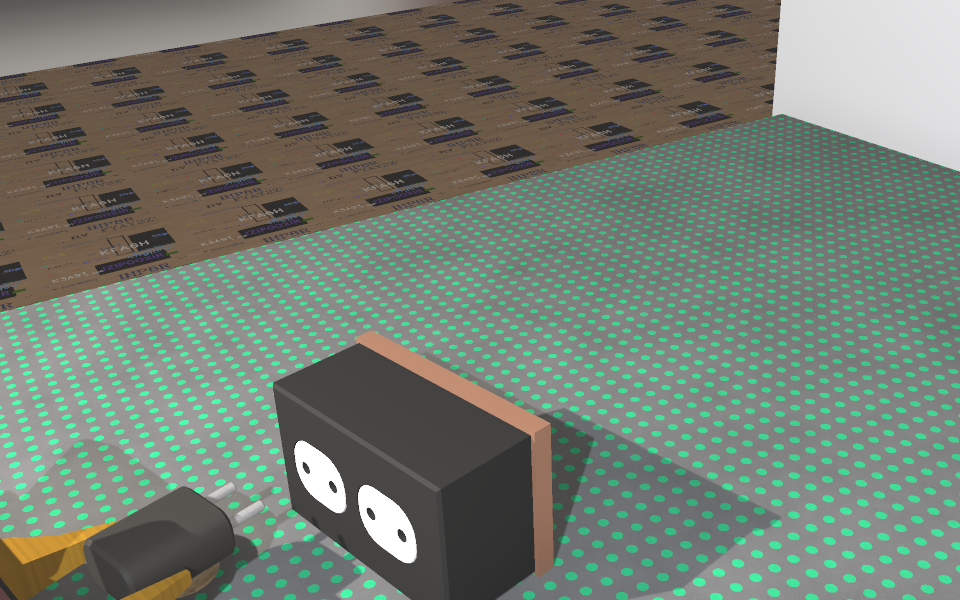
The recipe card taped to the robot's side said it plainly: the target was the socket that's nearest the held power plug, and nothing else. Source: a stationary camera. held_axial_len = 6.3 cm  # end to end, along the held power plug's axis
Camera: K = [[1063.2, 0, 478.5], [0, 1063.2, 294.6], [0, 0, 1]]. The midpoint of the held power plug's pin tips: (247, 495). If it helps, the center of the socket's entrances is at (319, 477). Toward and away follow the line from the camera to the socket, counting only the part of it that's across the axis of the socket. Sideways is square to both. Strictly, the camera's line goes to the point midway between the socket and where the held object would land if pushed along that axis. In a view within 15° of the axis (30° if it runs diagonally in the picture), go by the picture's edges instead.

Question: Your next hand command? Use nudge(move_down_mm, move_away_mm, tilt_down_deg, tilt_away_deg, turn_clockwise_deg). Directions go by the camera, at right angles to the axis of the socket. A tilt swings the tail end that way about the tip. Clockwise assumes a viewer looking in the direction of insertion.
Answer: nudge(7.2, -9.6, -2, 3, 0)
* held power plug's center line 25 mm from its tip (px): (195, 526)
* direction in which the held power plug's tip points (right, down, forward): [0.68, -0.36, 0.64]
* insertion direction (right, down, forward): [0.73, -0.34, 0.60]
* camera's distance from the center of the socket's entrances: 45.0 cm
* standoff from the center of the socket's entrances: 26.9 mm
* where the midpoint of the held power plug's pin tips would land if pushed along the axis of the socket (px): (302, 466)
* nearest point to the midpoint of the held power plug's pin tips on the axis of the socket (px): (263, 507)
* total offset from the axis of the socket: 12.0 mm
